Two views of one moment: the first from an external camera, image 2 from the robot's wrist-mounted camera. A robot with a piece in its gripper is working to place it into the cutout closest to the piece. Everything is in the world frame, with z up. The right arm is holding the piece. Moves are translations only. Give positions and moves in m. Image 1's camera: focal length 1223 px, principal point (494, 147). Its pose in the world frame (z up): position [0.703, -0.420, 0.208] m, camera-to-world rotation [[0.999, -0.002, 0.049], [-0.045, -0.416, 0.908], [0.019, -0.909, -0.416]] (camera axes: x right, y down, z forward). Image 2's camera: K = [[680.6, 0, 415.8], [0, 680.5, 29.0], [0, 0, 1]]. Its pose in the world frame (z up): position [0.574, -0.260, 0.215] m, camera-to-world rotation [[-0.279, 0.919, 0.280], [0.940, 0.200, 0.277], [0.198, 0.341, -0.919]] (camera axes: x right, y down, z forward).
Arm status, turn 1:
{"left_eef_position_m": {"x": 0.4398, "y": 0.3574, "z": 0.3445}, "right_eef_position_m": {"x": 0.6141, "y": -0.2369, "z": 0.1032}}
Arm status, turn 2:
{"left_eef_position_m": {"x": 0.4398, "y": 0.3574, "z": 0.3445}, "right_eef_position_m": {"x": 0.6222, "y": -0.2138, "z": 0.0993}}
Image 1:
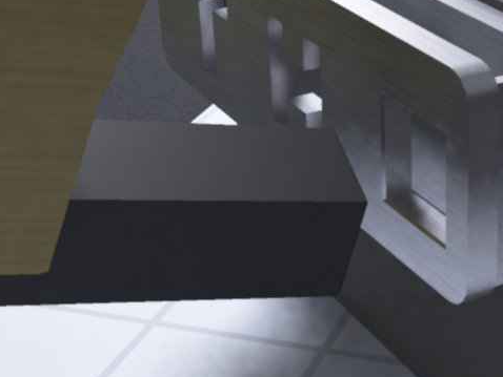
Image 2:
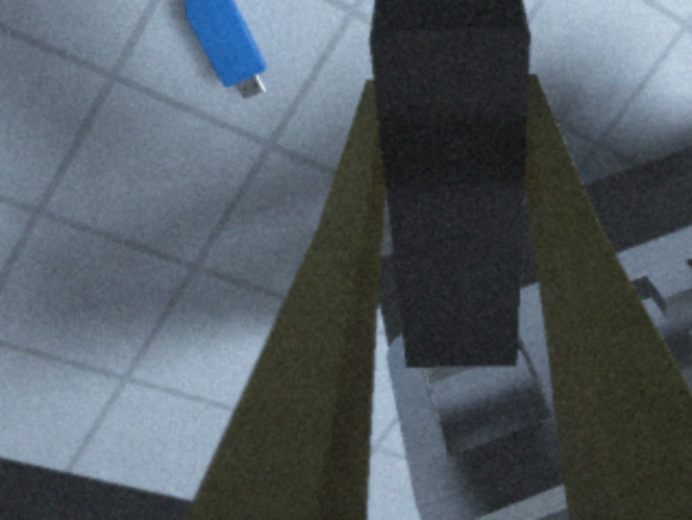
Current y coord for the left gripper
0.3574

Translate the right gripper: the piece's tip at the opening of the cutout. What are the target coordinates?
{"x": 0.6376, "y": -0.2039, "z": 0.1045}
